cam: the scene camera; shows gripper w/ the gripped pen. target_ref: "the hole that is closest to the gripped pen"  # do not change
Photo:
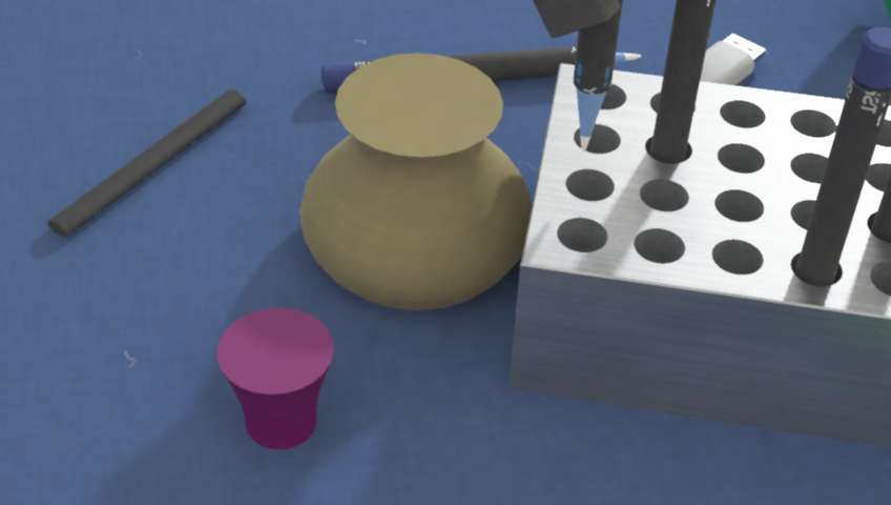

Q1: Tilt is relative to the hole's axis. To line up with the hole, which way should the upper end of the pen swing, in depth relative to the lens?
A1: Away from the lens
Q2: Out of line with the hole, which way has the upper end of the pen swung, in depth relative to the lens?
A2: Toward the lens
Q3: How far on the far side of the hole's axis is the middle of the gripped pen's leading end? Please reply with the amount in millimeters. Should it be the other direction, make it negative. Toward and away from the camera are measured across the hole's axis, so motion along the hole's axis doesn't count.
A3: 3.0
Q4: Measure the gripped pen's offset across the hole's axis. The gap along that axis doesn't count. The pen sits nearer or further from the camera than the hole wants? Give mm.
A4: Further, 3.0 mm.
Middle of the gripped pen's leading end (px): (583, 150)
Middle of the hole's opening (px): (590, 184)
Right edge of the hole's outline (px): (614, 188)
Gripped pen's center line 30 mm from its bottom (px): (594, 63)
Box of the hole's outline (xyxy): [565, 168, 614, 201]
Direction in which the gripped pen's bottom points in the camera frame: [-0.02, 0.68, 0.73]
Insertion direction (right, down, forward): [-0.03, 0.72, 0.69]
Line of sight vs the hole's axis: 49°
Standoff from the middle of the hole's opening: 9.4 mm
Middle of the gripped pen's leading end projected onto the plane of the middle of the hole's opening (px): (580, 176)
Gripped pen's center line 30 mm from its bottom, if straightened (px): (595, 59)
